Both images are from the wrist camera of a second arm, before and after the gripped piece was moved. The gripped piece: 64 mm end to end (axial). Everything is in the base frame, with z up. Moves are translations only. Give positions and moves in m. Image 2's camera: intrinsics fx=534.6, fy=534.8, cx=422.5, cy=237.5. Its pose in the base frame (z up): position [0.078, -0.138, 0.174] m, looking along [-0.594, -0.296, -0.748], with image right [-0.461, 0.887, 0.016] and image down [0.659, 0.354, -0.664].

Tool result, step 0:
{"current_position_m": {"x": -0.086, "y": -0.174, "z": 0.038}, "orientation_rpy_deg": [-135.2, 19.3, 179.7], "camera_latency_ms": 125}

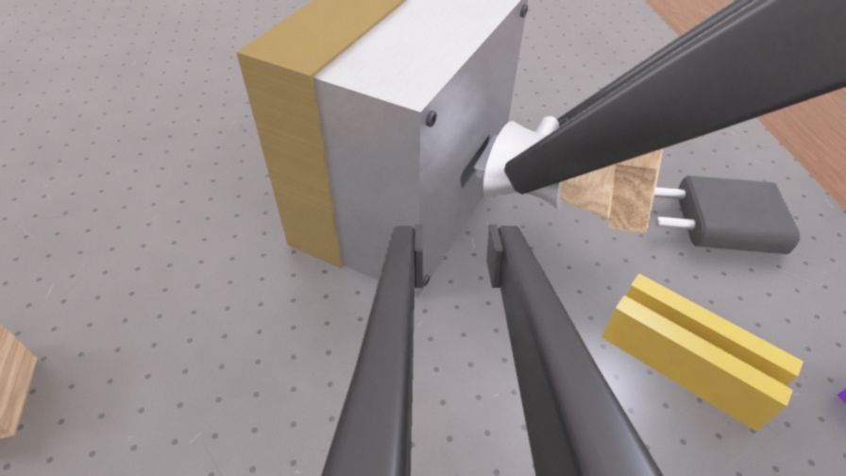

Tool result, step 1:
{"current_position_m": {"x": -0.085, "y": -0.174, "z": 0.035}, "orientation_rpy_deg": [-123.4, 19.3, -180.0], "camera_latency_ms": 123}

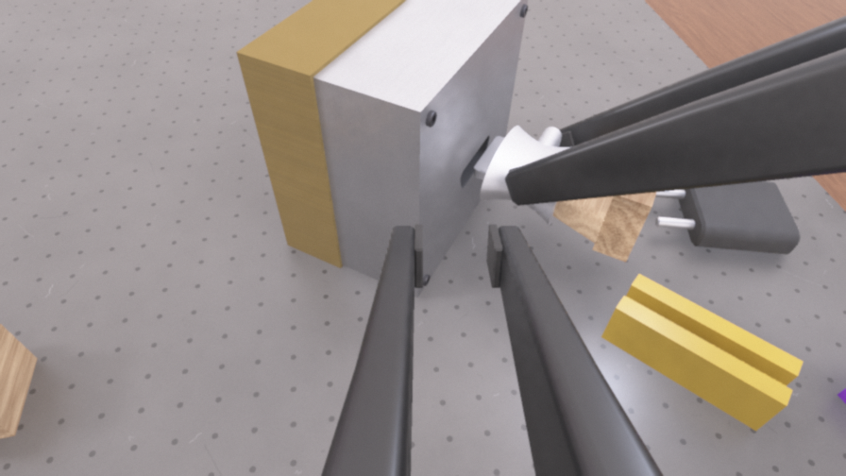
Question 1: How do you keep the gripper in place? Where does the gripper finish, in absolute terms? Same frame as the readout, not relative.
{"x": -0.085, "y": -0.174, "z": 0.035}
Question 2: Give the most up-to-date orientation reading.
[-123.4, 19.3, -180.0]
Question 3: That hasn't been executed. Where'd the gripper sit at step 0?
{"x": -0.086, "y": -0.174, "z": 0.038}
